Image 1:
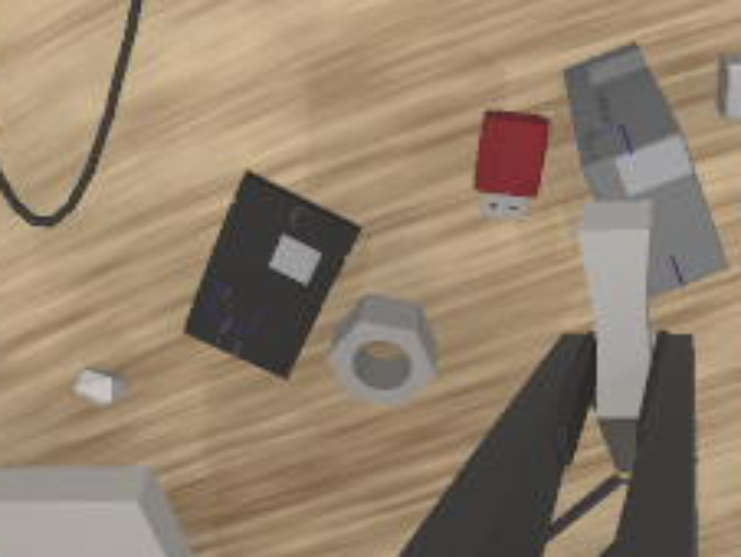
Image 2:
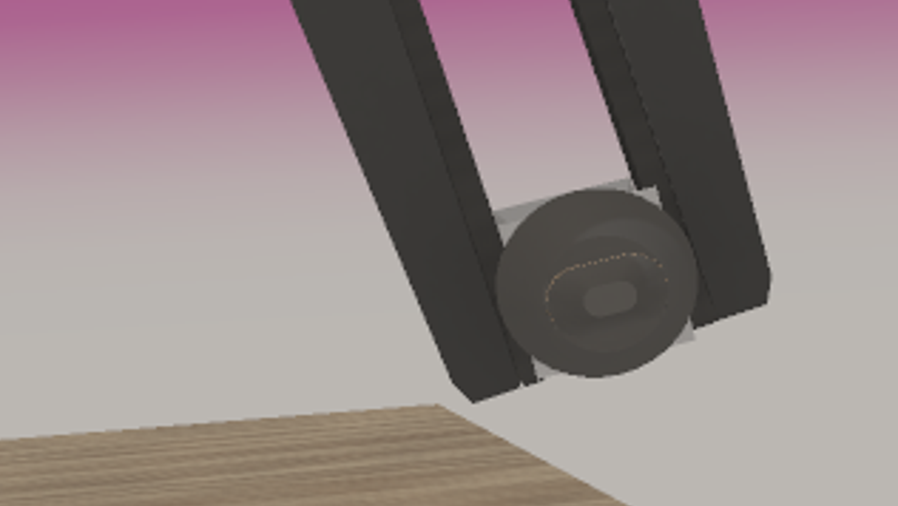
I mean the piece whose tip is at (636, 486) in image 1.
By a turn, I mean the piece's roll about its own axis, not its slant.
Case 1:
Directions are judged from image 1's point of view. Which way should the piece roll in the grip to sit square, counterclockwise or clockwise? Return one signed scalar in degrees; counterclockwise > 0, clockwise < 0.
-5
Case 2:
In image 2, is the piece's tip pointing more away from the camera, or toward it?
toward
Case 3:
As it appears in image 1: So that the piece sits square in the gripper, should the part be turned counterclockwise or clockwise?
clockwise
